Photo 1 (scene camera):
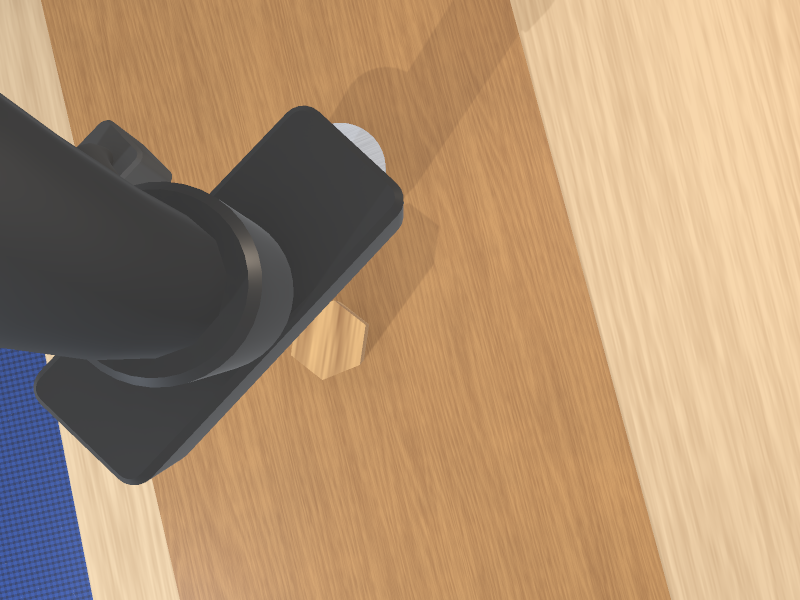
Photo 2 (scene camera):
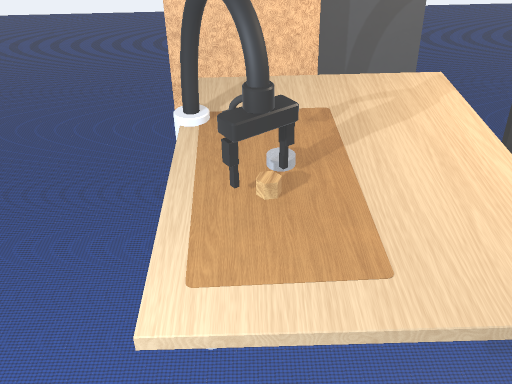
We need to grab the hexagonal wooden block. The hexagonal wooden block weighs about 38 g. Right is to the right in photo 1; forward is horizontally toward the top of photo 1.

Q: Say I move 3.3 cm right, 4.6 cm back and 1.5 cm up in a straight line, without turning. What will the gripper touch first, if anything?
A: Nothing
